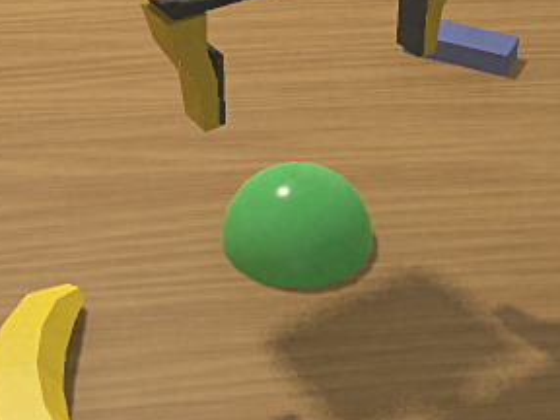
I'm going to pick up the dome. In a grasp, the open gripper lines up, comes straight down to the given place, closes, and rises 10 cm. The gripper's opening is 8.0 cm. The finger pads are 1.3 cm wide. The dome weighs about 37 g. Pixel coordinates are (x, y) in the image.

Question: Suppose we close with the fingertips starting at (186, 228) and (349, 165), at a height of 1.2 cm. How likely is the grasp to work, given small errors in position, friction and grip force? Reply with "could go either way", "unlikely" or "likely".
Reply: could go either way
